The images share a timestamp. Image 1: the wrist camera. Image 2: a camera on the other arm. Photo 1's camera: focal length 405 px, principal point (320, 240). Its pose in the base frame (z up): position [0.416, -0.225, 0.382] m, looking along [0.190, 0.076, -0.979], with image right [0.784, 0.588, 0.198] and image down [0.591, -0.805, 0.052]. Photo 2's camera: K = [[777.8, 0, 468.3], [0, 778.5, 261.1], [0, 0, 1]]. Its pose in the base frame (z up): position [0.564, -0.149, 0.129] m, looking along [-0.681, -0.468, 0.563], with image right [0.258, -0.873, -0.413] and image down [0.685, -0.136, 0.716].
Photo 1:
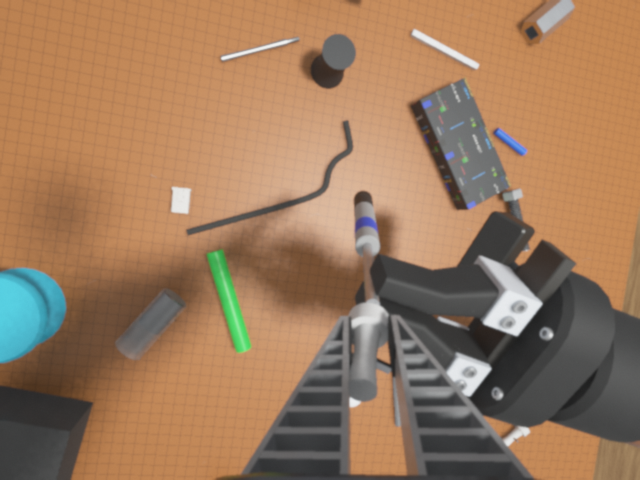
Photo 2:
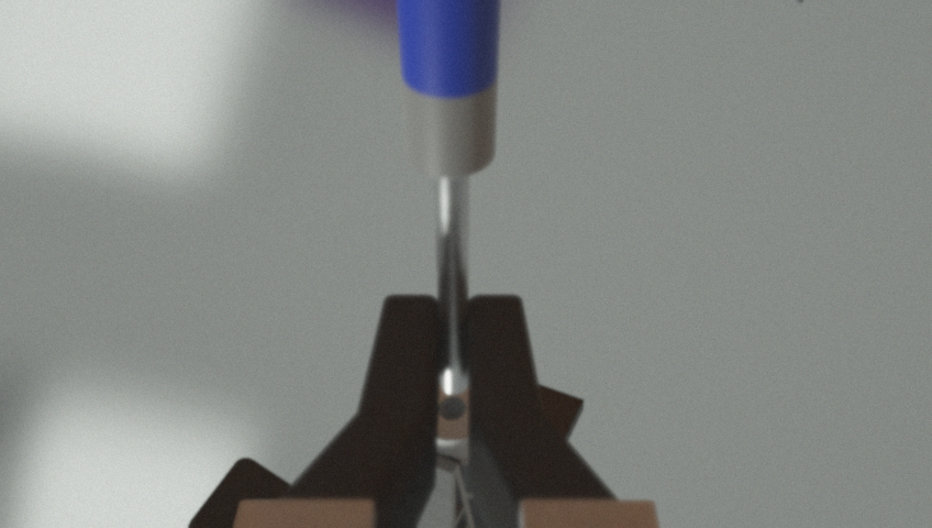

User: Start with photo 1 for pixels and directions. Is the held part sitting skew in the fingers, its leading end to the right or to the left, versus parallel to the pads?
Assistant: right

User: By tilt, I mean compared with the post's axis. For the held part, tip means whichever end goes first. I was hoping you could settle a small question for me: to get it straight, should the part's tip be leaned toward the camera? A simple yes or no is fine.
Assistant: No

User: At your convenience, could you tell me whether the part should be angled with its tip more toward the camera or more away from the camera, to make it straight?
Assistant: Away

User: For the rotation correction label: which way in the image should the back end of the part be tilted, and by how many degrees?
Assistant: Right, 6°

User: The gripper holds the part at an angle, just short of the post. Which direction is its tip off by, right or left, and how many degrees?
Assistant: Right, 6 degrees

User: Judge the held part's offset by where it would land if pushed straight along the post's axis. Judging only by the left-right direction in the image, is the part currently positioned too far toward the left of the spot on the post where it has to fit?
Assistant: Yes

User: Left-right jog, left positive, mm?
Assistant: -1.9 mm

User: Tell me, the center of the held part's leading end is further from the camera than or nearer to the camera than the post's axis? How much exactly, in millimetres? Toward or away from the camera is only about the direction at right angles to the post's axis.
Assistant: 1.8 mm nearer

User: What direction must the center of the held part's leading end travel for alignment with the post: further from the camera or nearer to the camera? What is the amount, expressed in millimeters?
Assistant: 1.8 mm further
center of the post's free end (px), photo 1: (372, 304)
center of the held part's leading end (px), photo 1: (368, 319)
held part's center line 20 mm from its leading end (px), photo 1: (364, 358)
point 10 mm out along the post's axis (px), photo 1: (373, 319)
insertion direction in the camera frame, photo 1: [0.07, -0.39, 0.92]
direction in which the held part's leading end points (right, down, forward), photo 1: [0.17, -0.46, 0.87]
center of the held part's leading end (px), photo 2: (452, 408)
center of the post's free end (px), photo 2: (454, 383)
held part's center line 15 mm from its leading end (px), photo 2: (460, 443)
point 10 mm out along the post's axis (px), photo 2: (454, 412)
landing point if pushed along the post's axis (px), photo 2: (451, 372)
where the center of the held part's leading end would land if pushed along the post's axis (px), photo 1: (367, 301)
